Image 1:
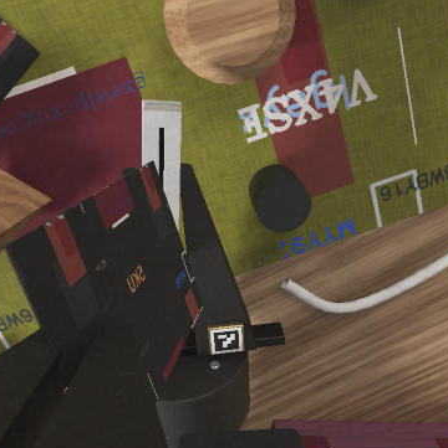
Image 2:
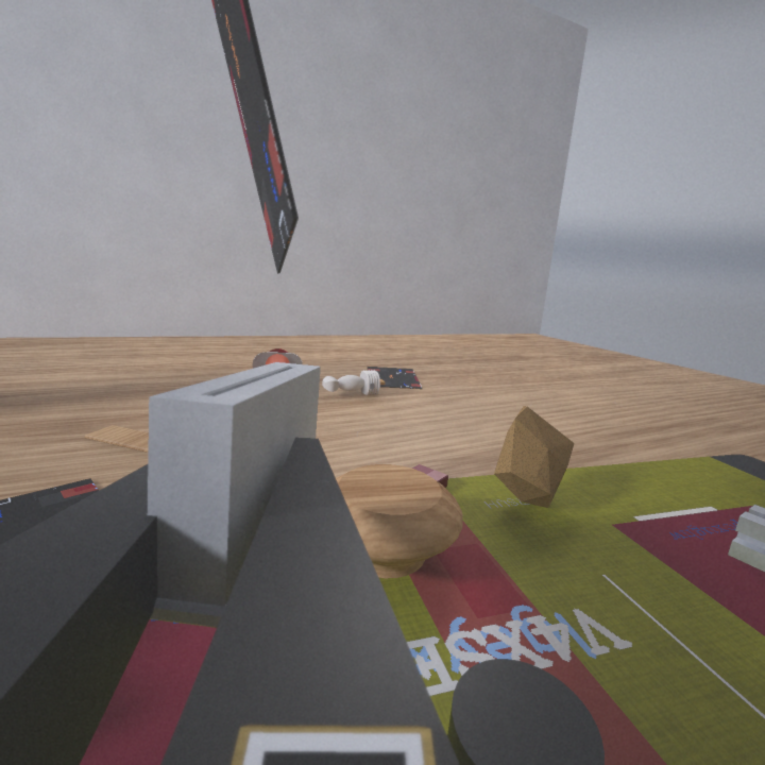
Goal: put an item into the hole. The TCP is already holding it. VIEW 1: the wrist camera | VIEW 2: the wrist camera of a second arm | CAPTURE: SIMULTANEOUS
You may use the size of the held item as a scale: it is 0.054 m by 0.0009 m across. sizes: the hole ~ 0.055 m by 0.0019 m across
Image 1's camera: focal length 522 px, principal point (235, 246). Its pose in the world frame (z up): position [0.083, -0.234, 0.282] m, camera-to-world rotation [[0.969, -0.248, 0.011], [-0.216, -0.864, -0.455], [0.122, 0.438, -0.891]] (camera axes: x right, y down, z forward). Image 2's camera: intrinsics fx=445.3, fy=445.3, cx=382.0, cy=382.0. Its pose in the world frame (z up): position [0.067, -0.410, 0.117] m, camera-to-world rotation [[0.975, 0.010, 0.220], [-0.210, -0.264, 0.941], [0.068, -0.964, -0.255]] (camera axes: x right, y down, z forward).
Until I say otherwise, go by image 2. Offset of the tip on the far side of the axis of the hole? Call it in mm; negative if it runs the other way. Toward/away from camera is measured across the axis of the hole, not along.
-7
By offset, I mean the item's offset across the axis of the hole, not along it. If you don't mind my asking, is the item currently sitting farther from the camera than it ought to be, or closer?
closer
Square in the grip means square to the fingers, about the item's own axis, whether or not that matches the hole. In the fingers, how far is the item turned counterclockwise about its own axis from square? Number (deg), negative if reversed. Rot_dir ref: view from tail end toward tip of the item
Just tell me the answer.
20
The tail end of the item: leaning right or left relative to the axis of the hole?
Left
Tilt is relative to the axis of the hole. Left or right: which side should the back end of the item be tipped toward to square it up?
Right
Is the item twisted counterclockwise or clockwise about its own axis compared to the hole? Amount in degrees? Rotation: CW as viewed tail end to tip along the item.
20° counterclockwise
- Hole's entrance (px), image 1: (161, 199)
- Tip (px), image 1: (178, 235)
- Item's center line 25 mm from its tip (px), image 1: (157, 261)
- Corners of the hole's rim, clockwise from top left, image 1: (159, 129), (164, 129), (162, 264), (157, 264)
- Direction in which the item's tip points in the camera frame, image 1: [0.16, -0.33, 0.93]
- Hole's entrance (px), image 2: (261, 376)
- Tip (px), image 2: (285, 254)
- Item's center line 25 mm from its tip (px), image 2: (256, 132)
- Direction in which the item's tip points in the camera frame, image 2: [0.21, 0.97, 0.14]
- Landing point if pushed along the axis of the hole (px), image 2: (278, 382)
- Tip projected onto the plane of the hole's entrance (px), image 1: (176, 214)
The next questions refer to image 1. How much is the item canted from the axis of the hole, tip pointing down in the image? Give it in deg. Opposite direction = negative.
0
